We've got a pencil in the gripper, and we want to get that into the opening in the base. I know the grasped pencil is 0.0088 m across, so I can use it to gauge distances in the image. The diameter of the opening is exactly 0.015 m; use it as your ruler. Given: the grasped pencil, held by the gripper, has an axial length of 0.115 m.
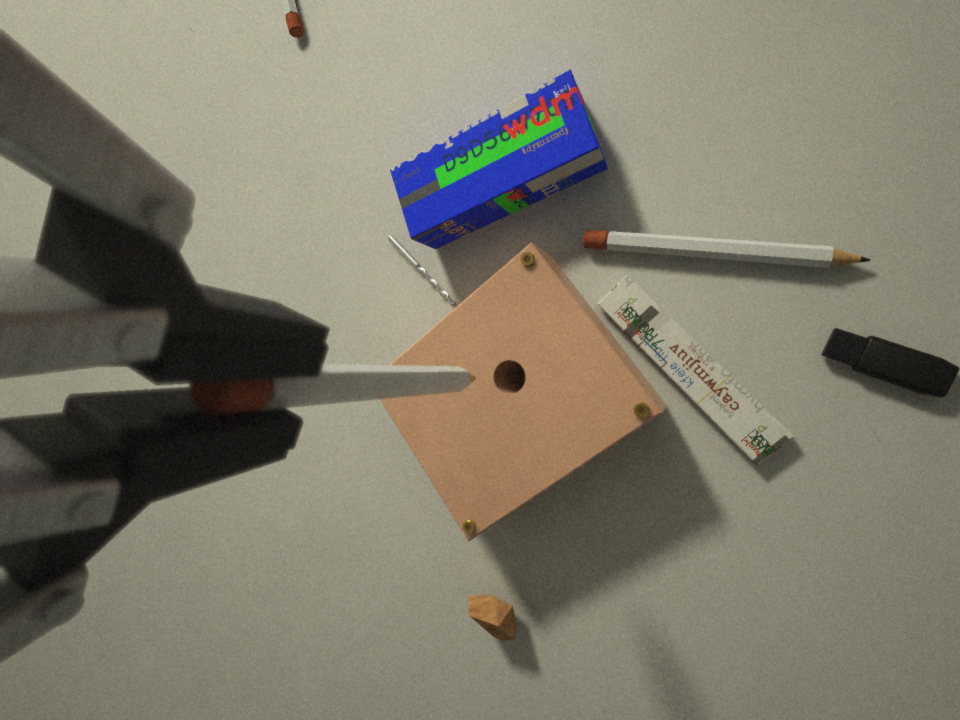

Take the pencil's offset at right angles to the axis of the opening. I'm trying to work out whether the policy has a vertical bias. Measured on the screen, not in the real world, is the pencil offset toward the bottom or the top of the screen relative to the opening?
Top
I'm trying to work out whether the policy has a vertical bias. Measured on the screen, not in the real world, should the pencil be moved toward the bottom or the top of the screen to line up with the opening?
Bottom
